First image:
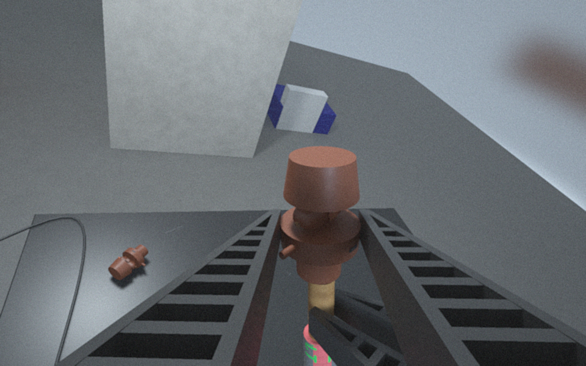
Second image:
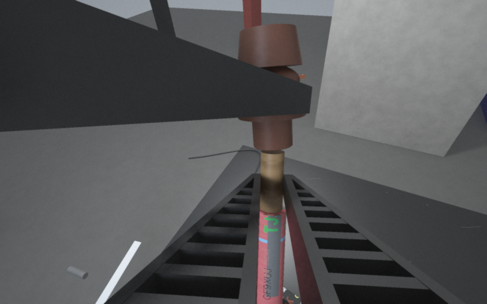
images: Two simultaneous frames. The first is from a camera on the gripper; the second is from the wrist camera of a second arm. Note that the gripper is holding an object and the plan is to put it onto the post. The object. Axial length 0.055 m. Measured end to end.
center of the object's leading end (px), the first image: (318, 269)
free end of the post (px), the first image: (321, 276)
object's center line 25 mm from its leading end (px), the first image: (320, 222)
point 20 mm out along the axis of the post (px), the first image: (321, 237)
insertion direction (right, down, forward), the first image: [0.02, 0.96, 0.29]
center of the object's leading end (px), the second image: (273, 145)
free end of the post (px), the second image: (272, 151)
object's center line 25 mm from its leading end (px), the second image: (270, 96)
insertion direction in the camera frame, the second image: [0.00, 0.98, 0.22]
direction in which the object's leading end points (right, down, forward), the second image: [0.08, 0.95, 0.29]
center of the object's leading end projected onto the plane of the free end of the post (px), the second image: (272, 150)
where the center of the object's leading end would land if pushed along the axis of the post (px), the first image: (318, 275)

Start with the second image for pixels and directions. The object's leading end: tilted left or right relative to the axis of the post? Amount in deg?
4° right

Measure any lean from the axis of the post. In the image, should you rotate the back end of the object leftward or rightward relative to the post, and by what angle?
Rightward, 4°

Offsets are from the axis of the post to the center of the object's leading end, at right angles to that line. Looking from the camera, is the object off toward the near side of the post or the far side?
Far side

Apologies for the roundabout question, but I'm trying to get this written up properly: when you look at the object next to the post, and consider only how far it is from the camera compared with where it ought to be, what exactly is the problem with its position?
It's too far from the camera

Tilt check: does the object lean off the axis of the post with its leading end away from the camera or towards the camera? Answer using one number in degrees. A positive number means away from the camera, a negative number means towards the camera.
5

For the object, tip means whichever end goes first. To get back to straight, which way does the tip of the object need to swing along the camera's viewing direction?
Toward the camera

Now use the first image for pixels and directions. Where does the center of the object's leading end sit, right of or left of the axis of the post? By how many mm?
1.3 mm left
